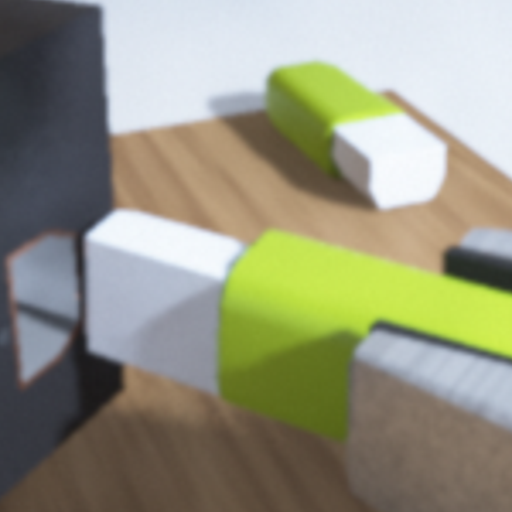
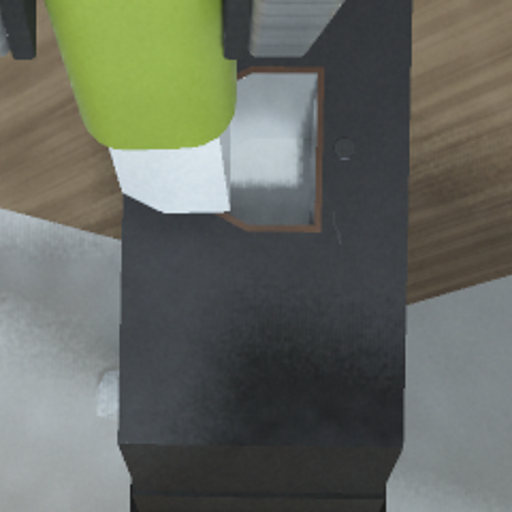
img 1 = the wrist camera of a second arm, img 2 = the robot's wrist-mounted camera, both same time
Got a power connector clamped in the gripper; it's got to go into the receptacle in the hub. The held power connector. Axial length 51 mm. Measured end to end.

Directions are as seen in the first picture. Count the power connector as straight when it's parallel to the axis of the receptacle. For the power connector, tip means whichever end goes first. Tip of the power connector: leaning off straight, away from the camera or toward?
Toward

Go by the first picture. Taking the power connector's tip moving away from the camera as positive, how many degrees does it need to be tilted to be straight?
4°

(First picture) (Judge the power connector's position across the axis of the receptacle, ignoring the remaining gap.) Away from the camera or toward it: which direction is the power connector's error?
Away from the camera.

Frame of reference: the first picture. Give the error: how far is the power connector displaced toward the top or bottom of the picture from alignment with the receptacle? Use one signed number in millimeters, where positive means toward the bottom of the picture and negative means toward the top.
-5.0 mm
